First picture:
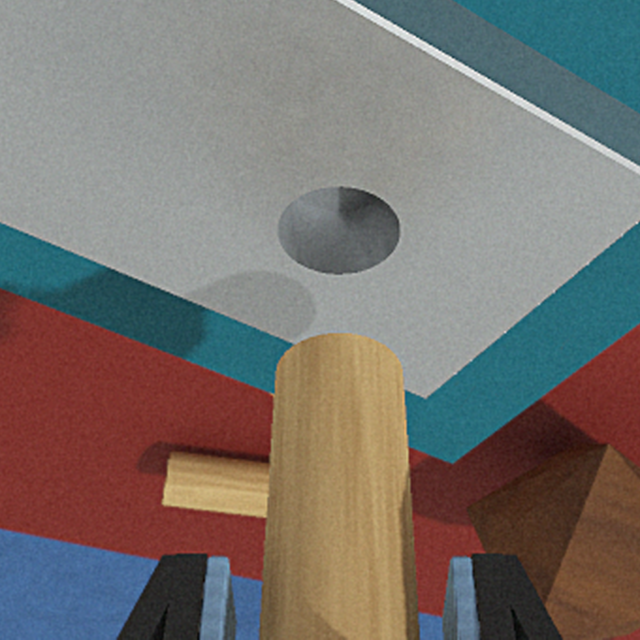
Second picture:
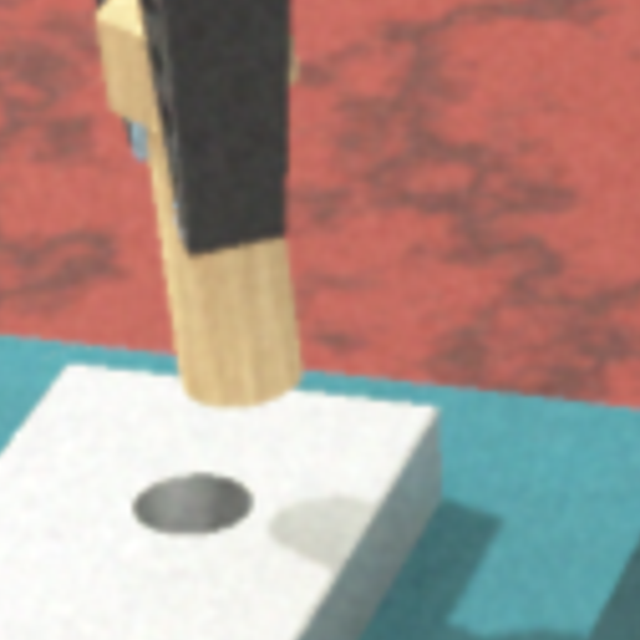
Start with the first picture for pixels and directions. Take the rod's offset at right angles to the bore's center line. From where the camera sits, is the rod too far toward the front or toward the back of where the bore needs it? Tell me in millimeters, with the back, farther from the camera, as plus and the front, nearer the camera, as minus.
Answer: +7 mm
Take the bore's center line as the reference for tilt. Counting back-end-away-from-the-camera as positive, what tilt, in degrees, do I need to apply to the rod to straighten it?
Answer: 2.9 degrees
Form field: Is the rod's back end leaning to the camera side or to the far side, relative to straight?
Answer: The back end leans 2.9° to the camera side.
